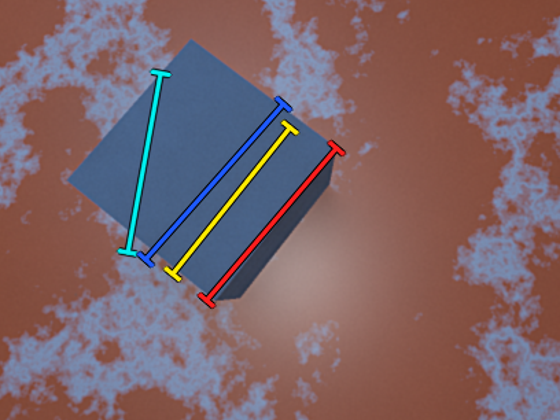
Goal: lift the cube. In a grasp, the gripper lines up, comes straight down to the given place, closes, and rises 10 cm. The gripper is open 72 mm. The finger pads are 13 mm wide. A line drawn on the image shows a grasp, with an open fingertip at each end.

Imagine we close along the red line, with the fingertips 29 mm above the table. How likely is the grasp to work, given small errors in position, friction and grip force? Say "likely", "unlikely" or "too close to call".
likely
